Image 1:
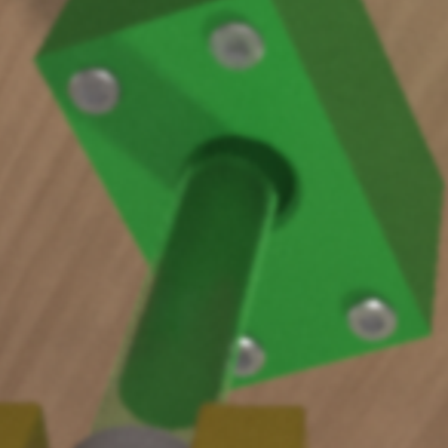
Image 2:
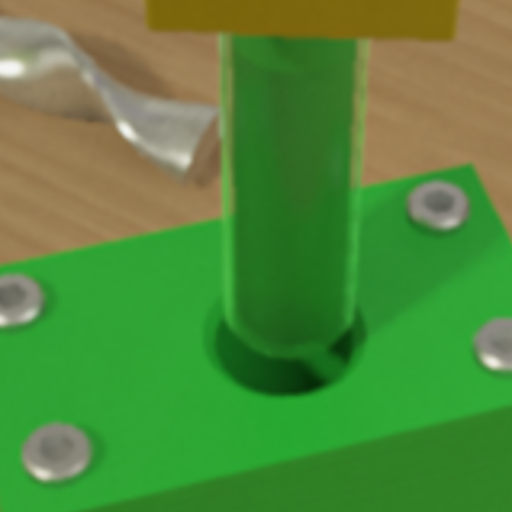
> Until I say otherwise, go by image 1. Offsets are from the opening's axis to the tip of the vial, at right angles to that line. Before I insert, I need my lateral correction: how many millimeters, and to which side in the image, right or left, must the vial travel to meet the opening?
1.1 mm, right

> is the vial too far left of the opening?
yes
